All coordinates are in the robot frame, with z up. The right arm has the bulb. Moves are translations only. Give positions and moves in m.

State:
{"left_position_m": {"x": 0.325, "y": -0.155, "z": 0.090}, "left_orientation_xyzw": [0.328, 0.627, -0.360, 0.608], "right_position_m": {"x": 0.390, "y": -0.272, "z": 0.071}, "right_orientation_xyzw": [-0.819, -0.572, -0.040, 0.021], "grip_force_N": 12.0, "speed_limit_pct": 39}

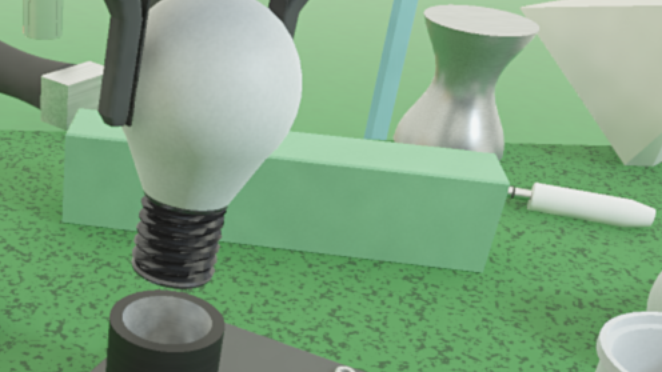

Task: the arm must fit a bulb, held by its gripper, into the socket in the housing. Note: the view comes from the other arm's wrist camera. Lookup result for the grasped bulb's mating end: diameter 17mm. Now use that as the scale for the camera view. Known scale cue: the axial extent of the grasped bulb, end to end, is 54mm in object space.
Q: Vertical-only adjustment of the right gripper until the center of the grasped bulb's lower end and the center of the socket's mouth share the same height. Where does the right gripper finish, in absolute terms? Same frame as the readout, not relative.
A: {"x": 0.390, "y": -0.272, "z": 0.059}

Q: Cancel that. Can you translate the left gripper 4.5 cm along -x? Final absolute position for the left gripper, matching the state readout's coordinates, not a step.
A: {"x": 0.280, "y": -0.155, "z": 0.090}
